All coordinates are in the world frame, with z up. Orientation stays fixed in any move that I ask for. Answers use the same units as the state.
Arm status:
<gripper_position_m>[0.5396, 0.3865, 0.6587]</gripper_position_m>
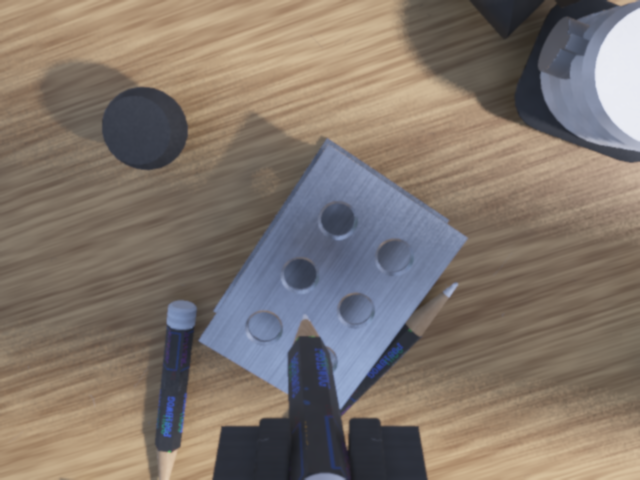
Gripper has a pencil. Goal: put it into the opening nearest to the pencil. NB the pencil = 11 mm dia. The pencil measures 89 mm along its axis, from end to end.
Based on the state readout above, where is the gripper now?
[0.5396, 0.3865, 0.6587]
